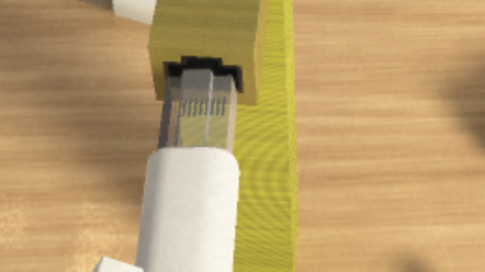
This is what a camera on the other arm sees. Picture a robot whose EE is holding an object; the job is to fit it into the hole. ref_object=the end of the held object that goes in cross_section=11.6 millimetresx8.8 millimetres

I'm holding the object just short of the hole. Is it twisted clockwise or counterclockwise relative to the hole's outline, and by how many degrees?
Counterclockwise, 5 degrees.
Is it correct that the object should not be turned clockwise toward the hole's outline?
No
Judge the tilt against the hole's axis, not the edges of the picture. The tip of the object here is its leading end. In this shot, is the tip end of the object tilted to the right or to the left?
It's tilted to the left.
